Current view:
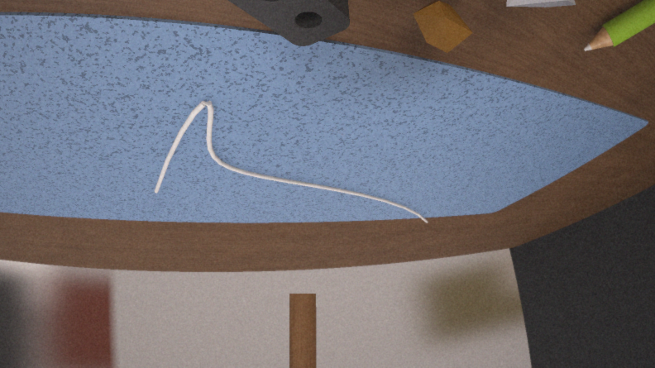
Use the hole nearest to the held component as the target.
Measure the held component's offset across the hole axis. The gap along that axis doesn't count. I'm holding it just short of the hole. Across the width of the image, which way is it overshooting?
To the left.
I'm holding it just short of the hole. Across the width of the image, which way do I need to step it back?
To the right.
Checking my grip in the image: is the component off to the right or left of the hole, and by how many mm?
Left, 1.3 mm
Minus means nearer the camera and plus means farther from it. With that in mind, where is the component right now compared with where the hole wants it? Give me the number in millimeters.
+1.1 mm
